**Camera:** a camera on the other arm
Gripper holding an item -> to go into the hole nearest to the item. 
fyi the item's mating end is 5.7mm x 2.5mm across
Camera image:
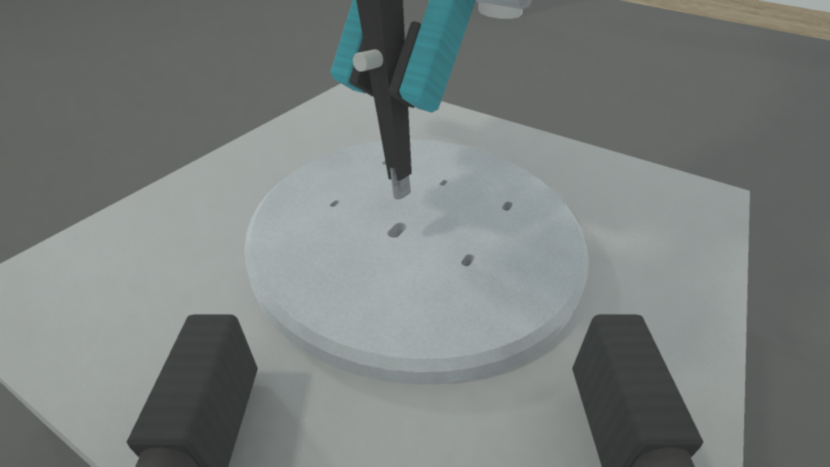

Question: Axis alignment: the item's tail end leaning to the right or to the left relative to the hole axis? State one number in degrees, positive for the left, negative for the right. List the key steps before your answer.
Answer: Leading end at (402, 195)
30 mm back along its center line: (387, 63)
If it were straight, that would be at (406, 72)
The difference has a component of 19.5 px to the left
At about 4.89 px/mm, that's 19.5 / 4.89 = 4.0 mm
Its tail end leans asin(4.0 / 30) = 8° that way, so its leading end points to the right
Answer: 8

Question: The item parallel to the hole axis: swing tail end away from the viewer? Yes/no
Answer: no

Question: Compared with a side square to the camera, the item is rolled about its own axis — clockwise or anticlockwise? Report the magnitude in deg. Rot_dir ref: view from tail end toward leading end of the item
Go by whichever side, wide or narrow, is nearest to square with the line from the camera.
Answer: 36° clockwise
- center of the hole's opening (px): (397, 230)
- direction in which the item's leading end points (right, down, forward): [0.09, 0.89, 0.44]
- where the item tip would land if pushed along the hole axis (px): (401, 231)
